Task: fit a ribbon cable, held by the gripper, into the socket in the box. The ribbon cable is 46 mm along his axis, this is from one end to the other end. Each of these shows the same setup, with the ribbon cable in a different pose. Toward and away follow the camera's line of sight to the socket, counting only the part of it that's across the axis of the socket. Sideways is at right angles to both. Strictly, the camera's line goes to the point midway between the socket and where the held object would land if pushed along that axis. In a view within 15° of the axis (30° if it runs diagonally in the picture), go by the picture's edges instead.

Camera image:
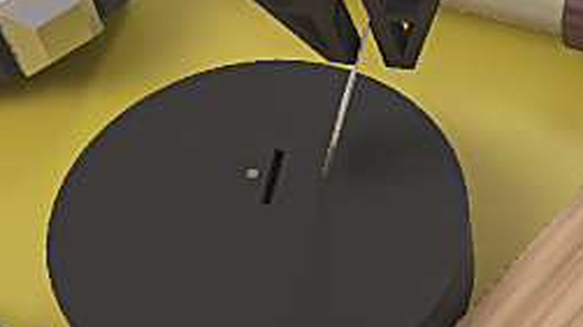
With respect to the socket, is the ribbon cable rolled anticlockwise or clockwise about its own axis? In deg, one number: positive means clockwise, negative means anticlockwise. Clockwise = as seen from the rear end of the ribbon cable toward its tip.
0

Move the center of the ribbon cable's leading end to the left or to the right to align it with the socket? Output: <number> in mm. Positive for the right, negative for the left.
-11.5

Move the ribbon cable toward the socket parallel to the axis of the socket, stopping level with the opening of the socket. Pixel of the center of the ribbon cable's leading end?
[332, 161]

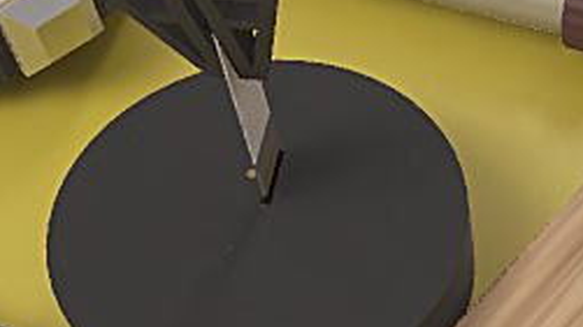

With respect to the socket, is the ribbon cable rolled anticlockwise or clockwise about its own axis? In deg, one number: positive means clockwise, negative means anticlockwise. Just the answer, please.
0

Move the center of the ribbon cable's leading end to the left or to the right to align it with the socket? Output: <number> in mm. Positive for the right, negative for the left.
0.0

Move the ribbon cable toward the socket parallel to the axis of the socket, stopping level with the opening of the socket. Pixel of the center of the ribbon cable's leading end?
[273, 176]

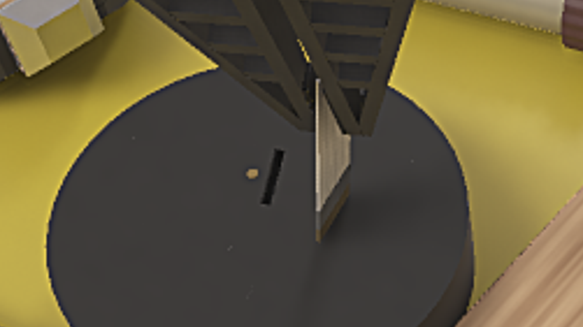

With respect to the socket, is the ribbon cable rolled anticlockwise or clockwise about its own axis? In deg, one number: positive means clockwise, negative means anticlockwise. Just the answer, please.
16

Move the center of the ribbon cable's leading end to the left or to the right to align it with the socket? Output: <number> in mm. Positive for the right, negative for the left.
-8.5

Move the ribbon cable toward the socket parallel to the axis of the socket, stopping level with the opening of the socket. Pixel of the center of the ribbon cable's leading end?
[333, 218]
